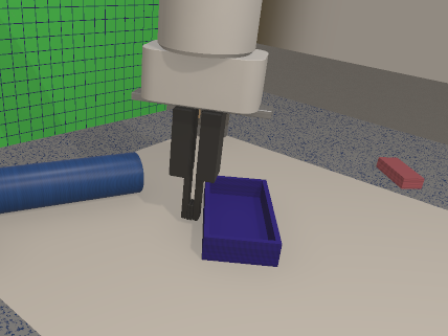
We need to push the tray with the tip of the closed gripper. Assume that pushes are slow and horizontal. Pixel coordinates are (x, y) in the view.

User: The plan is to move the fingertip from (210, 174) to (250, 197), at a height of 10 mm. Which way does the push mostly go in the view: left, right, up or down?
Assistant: right

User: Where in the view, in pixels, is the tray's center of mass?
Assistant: (237, 218)

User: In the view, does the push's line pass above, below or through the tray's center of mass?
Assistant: Above it

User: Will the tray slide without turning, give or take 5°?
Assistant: No
